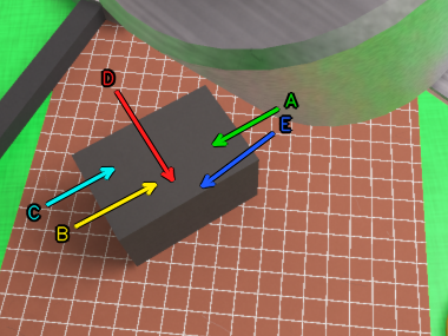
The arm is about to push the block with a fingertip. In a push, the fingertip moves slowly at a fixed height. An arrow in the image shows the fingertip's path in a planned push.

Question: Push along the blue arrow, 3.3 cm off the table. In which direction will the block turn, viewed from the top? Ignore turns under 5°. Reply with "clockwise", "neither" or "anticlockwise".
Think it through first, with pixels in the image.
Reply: The push goes from [272, 133] to [202, 185].
In the image, it goes mostly left.
The center of mass is at [170, 176].
The push's line passes below the center of mass.
Pushing left, below the center of mass, turns it clockwise.
Answer: clockwise
